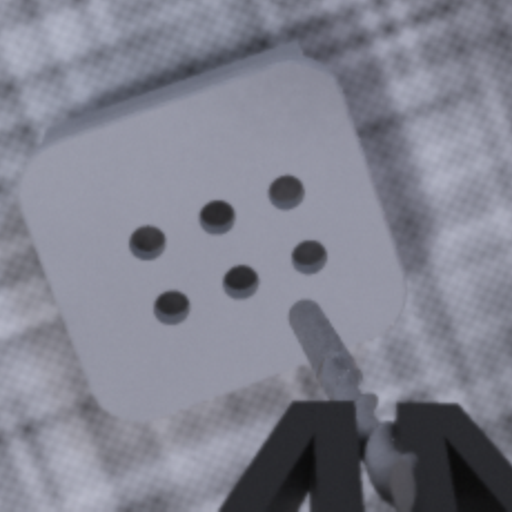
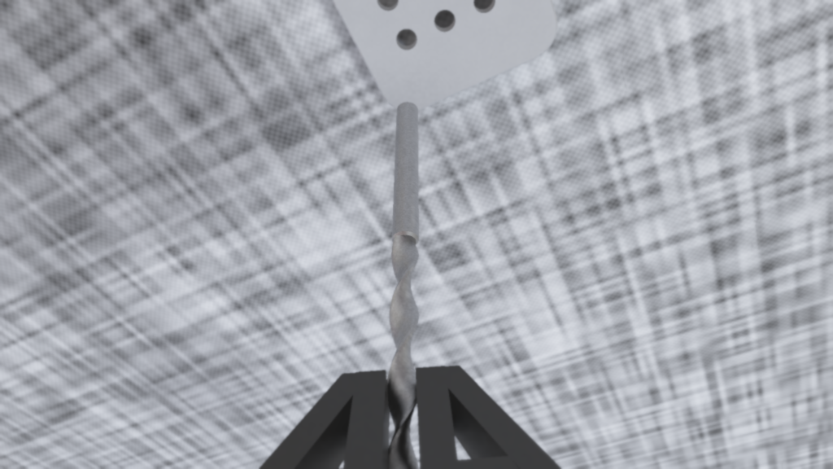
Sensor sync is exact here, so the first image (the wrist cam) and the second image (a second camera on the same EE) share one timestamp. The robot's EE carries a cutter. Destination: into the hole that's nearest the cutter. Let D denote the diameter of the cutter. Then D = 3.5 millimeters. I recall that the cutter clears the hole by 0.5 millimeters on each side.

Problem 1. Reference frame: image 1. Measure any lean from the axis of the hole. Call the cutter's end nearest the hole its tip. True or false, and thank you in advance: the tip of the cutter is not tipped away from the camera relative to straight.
False
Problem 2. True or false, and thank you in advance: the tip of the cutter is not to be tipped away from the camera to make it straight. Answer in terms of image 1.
True
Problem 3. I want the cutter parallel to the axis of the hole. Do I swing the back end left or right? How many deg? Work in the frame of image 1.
Left, 4°
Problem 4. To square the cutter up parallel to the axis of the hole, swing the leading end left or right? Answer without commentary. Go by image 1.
Right
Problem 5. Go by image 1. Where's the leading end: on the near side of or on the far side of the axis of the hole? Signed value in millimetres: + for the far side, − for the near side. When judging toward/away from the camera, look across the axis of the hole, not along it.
-0.1
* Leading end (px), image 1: [305, 315]
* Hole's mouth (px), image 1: [286, 192]
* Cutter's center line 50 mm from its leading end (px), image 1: [379, 445]
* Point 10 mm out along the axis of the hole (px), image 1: [290, 221]
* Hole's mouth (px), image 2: [406, 39]
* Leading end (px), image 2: [407, 109]
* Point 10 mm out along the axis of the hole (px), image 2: [406, 54]
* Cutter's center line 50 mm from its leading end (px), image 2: [402, 424]
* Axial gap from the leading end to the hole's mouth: 36.5 mm
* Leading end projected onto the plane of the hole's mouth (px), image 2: [406, 40]
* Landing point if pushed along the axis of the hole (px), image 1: [286, 191]
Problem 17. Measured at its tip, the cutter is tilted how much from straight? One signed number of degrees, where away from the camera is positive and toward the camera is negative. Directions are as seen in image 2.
-14°
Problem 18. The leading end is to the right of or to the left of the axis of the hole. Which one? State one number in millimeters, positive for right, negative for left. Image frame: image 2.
0.0
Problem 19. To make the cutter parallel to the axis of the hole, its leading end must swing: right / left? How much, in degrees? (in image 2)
Left, 1°
